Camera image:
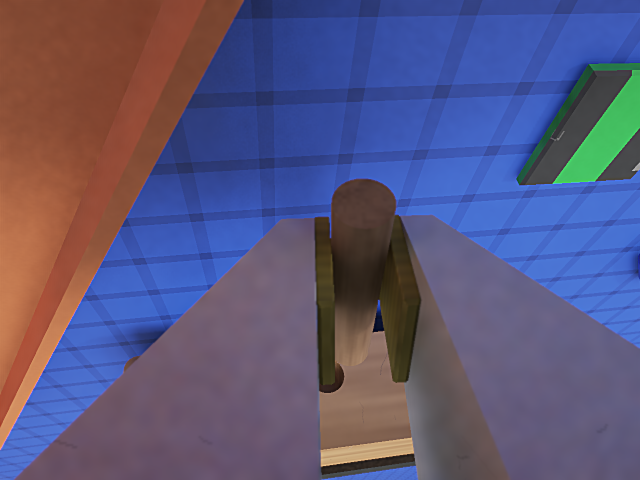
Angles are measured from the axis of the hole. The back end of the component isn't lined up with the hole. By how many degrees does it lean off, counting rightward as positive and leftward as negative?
-5.6°

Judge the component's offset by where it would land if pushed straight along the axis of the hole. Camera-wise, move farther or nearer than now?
Farther

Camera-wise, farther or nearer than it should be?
Nearer
